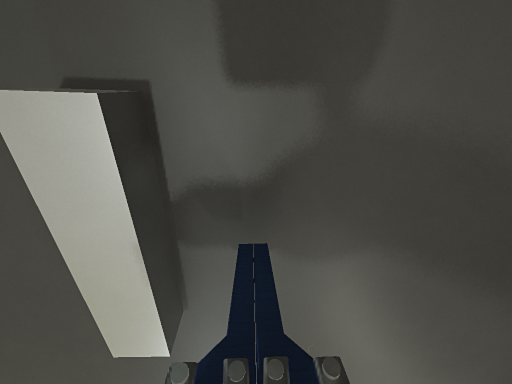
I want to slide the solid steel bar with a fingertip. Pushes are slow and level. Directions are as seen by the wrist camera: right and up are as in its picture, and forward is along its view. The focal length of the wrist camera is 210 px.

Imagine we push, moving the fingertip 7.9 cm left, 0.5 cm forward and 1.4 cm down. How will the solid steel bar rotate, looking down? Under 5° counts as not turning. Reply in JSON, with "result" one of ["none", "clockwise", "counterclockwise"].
{"result": "clockwise"}
